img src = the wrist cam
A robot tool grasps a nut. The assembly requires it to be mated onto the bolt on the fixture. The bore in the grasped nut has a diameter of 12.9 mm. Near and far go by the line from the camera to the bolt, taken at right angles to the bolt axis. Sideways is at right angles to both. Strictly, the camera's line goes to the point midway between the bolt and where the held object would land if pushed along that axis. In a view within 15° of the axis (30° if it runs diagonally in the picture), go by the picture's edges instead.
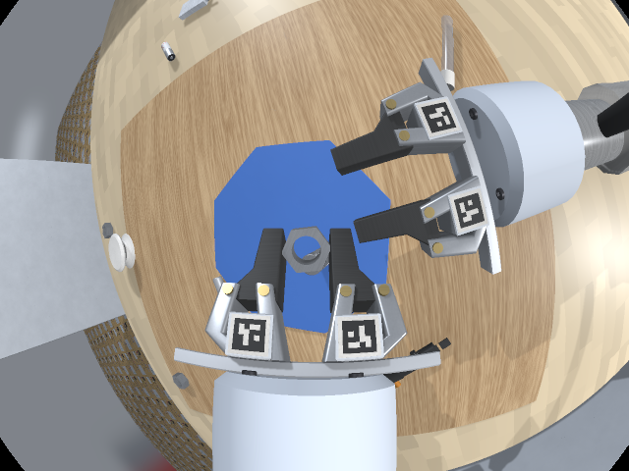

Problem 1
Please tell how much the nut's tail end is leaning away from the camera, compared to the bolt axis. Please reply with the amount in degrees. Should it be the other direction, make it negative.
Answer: -14

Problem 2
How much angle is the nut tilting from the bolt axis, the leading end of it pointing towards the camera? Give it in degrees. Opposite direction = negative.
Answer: -14

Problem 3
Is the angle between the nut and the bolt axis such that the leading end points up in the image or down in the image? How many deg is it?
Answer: up, 9°

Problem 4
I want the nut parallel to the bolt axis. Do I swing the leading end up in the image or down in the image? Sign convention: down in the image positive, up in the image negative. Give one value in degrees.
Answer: 9

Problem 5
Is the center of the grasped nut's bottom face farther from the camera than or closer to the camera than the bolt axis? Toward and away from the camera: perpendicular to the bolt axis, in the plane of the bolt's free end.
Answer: closer

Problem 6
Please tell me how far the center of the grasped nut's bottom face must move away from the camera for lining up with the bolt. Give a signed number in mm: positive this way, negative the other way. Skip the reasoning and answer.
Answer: 7.5
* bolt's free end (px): (310, 265)
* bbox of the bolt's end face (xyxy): [300, 254, 321, 275]
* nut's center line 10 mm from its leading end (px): (306, 250)
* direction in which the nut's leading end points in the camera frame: [0.00, -0.09, 1.00]
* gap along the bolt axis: 11.0 mm
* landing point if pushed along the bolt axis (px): (314, 244)
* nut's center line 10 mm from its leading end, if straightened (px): (299, 250)
